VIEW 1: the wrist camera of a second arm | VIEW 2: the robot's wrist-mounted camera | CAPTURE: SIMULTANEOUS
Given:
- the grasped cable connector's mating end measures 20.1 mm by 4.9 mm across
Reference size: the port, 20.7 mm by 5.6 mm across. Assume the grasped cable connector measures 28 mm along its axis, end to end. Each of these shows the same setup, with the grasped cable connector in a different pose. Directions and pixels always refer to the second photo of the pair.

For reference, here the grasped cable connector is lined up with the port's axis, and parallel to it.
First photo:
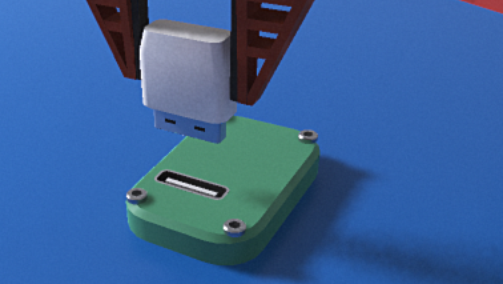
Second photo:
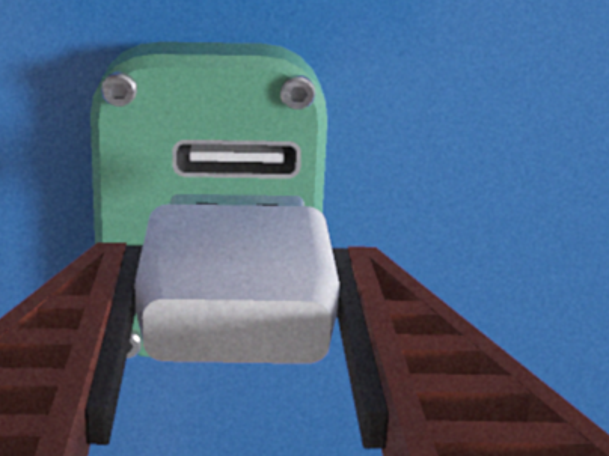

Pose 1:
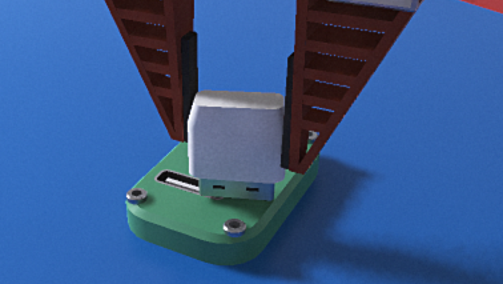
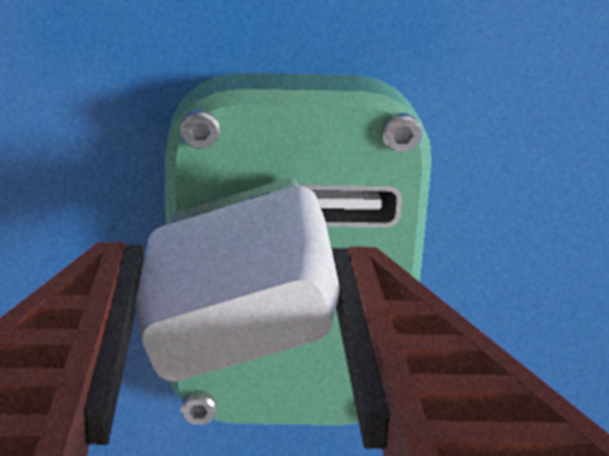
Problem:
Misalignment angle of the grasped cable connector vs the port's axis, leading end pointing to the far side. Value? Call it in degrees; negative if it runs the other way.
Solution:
0.0
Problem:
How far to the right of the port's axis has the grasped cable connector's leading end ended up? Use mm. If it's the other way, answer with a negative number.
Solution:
-14.1
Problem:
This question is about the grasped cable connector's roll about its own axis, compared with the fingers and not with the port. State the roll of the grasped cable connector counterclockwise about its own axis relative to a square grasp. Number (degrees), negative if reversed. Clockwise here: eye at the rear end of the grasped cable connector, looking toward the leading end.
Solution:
20.1
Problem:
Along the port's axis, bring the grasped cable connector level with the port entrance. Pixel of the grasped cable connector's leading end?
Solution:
[236, 202]

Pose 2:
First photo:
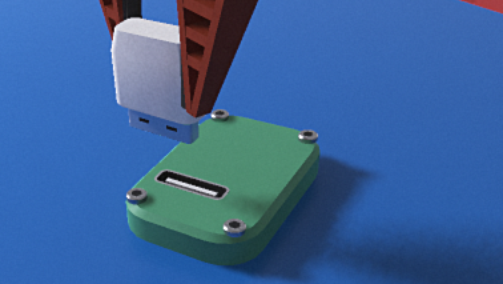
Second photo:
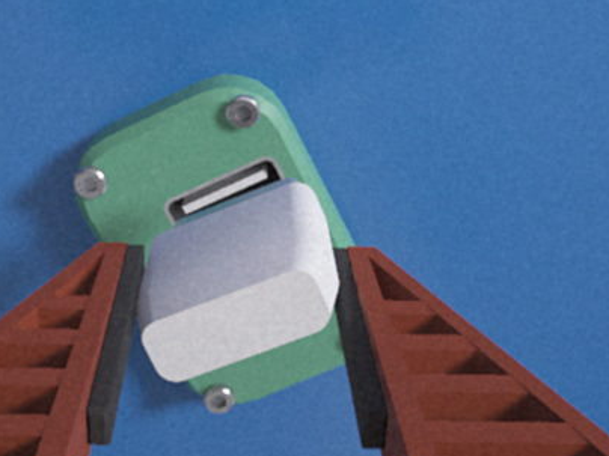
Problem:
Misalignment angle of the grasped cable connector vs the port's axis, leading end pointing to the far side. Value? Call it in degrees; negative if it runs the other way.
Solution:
1.2
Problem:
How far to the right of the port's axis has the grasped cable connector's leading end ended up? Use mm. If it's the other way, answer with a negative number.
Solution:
2.5
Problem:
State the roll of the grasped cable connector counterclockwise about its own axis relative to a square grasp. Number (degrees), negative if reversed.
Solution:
24.4
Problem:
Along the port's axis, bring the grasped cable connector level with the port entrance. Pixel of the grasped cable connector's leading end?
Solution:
[239, 160]

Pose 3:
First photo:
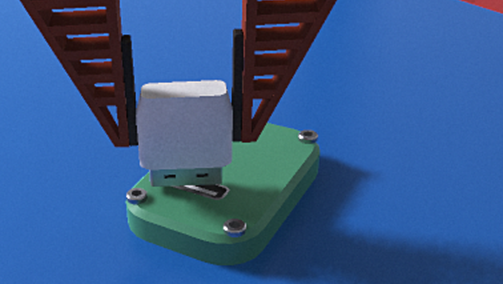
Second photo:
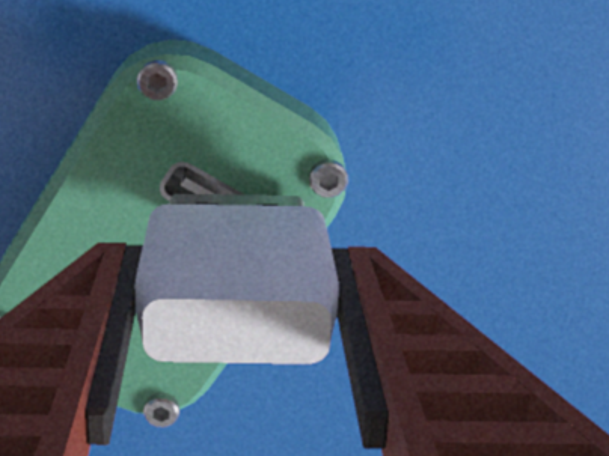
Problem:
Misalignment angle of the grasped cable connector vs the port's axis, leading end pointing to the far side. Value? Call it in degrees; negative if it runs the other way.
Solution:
0.0
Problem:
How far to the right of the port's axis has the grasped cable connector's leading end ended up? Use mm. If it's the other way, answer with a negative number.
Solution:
1.4
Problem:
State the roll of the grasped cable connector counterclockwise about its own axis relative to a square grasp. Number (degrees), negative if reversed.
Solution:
0.0
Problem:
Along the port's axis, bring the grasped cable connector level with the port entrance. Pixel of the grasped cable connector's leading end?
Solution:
[236, 202]
